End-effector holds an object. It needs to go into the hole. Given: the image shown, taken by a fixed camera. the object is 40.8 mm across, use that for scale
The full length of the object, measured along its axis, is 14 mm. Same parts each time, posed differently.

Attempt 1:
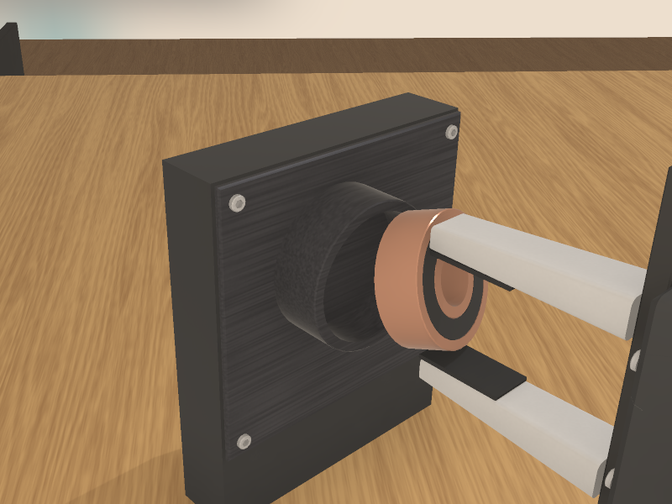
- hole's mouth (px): (375, 277)
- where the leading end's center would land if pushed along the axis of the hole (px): (394, 269)
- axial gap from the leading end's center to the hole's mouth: 0.0079 m

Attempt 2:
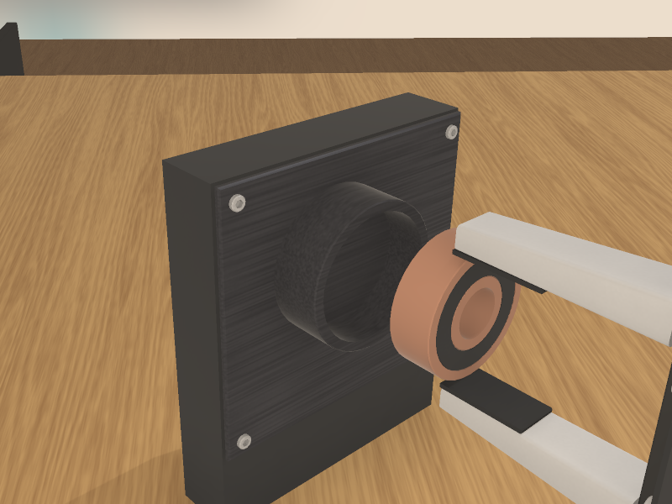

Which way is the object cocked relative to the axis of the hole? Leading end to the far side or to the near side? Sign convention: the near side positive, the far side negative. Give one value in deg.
0
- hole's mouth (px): (375, 277)
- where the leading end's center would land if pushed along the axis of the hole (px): (389, 270)
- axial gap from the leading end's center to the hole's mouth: 0.0193 m

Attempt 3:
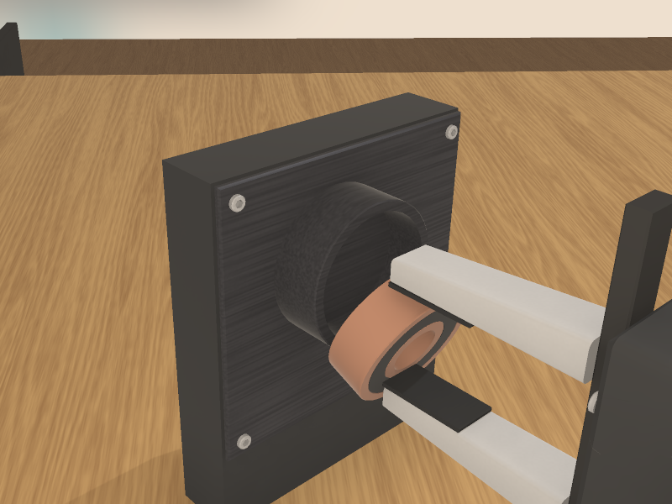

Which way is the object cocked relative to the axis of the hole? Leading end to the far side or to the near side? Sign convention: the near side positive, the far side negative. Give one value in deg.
14
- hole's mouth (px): (375, 277)
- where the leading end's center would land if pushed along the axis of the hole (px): (363, 306)
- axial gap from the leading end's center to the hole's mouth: 0.0080 m

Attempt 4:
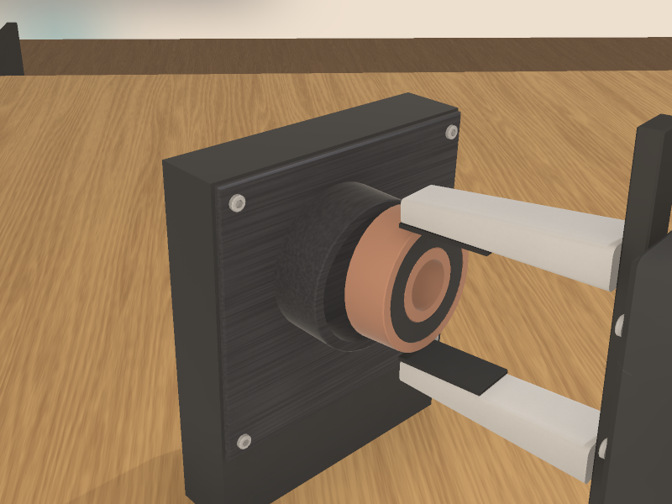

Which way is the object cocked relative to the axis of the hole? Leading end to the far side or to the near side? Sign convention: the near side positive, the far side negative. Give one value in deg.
2
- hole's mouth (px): (375, 277)
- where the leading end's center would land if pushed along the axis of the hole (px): (382, 267)
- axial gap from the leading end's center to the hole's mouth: 0.0032 m
